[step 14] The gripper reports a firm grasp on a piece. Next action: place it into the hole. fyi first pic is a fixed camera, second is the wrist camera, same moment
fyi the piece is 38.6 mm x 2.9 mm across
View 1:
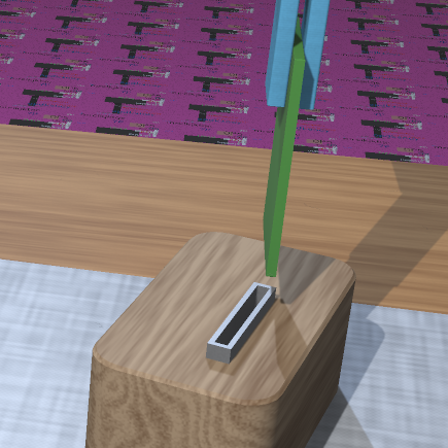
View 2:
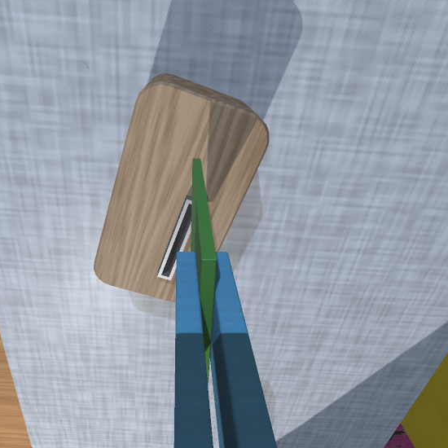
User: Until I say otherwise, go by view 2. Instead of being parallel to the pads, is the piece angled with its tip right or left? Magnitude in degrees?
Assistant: 1° right

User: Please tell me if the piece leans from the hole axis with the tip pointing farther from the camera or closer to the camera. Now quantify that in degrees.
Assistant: 0°

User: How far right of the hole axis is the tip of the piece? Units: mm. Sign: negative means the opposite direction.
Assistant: +7.4

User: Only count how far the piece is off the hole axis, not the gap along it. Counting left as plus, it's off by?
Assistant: -7.4 mm

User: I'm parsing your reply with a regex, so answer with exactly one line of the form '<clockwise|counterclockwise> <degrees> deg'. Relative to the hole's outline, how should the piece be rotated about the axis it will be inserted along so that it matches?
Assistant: clockwise 19 deg

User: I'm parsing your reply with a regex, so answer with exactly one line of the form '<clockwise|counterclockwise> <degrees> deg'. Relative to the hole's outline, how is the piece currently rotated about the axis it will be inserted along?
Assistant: counterclockwise 19 deg

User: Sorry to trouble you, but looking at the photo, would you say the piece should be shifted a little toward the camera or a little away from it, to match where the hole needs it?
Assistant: away

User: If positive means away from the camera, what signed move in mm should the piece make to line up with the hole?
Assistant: +22.6 mm

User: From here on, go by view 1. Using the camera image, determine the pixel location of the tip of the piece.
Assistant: (269, 248)

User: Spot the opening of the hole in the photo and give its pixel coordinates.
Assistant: (243, 314)

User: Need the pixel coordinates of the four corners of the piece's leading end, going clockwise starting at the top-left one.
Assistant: (262, 220), (272, 221), (275, 277), (265, 276)

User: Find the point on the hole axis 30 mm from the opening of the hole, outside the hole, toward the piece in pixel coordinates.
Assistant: (254, 221)

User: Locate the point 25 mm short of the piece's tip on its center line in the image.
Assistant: (279, 172)

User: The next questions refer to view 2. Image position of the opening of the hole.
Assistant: (178, 242)

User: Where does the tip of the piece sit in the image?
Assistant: (195, 207)

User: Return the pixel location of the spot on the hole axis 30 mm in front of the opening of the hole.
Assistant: (177, 283)

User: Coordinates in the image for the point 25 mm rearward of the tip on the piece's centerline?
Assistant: (197, 238)

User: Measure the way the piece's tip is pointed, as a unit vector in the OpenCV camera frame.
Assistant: [0.01, -0.50, 0.86]

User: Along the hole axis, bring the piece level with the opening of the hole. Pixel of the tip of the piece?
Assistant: (194, 195)

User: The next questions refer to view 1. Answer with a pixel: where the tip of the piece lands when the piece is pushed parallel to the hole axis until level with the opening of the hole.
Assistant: (264, 280)
